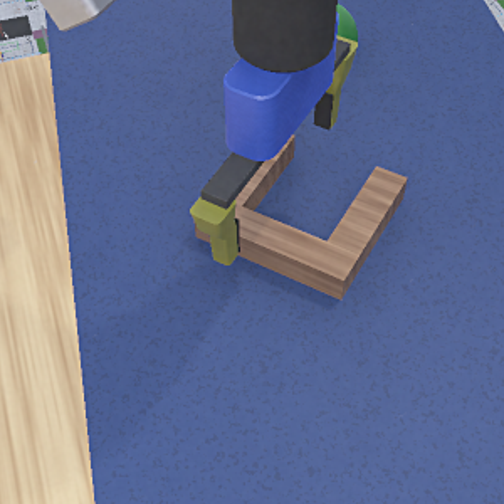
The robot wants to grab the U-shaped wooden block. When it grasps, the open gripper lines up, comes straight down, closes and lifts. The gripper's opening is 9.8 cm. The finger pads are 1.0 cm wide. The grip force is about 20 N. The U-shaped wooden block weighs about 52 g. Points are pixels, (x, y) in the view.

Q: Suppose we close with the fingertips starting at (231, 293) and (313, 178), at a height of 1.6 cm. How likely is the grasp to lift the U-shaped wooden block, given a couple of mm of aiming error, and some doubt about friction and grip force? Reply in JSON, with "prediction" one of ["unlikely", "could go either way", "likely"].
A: {"prediction": "could go either way"}
